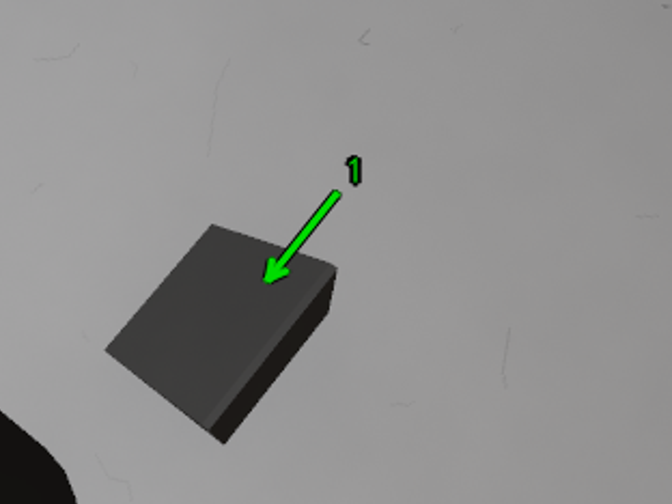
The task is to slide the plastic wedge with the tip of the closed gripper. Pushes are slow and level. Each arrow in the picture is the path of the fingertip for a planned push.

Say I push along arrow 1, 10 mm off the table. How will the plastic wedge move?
It slides along with almost no turn.
